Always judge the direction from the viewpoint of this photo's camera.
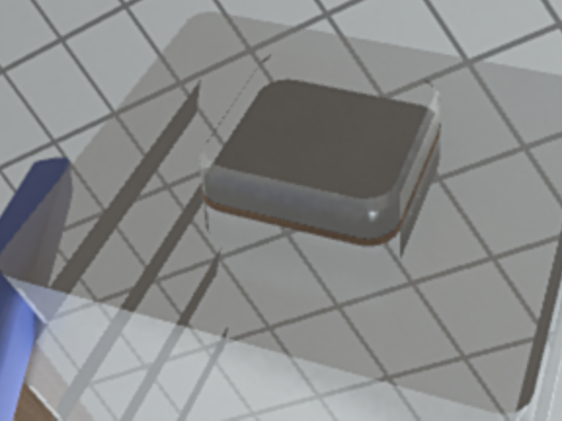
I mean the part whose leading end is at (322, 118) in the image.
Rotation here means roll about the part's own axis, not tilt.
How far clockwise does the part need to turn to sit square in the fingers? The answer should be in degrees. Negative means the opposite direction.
-20.0

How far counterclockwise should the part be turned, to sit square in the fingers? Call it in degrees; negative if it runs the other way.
20.0
